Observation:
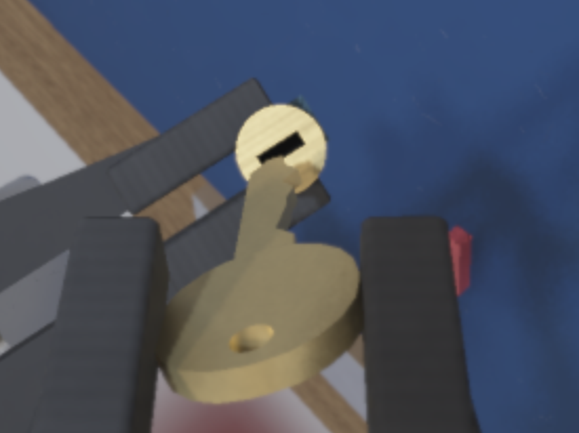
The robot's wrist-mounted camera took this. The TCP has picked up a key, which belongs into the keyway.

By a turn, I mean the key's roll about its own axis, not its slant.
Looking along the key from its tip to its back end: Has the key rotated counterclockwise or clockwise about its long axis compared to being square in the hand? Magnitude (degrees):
clockwise, 16 deg
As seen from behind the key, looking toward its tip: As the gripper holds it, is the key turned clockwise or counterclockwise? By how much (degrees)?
counterclockwise, 16 deg
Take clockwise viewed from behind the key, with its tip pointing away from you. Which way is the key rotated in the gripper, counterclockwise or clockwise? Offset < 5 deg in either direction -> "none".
counterclockwise
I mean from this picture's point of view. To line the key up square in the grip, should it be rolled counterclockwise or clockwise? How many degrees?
clockwise, 16 deg
